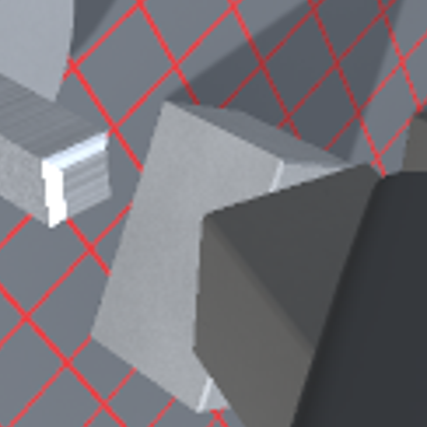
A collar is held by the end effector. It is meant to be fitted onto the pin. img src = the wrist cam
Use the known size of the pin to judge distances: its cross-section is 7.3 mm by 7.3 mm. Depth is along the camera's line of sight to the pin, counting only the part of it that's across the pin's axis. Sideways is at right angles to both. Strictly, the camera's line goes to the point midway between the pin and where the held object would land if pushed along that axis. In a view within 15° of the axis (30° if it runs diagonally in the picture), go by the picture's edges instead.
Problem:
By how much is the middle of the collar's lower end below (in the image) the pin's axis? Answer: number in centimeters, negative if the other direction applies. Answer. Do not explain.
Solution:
-0.3

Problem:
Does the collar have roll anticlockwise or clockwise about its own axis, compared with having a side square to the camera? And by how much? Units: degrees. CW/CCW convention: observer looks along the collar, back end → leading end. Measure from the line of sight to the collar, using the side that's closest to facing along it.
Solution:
32° clockwise

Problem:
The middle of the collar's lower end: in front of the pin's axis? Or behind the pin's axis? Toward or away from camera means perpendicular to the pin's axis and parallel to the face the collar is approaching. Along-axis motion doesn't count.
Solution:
In front

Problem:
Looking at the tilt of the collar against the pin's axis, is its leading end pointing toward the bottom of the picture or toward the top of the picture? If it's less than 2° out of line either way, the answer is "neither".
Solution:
Up

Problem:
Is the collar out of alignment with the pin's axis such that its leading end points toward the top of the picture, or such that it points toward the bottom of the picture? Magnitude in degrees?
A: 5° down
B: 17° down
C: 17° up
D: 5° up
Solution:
C

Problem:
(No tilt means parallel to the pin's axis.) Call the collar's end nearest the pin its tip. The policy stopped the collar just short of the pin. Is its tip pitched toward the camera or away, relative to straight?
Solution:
Its tip is pitched away from the camera.

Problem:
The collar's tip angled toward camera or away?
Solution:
away

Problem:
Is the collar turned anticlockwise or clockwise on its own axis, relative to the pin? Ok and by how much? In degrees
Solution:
0°

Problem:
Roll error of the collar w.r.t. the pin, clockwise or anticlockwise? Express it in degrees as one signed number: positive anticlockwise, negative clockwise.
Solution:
0

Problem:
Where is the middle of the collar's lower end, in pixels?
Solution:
(279, 257)

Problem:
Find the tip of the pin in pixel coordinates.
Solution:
(85, 183)

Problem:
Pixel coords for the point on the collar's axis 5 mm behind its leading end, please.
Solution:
(313, 297)

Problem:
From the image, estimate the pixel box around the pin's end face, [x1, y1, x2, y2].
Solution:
[60, 148, 110, 217]

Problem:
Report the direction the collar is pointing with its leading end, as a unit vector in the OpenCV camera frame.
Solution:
[-0.53, -0.53, 0.66]

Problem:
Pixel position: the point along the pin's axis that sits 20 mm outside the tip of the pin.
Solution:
(233, 270)

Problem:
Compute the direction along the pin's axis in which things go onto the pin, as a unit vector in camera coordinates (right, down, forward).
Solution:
[-0.73, -0.32, 0.60]

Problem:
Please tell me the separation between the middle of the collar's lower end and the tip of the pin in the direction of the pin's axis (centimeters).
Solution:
2.5

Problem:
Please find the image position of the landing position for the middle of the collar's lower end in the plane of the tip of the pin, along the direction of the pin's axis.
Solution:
(82, 145)

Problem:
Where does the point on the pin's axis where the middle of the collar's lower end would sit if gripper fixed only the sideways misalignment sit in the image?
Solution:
(279, 298)
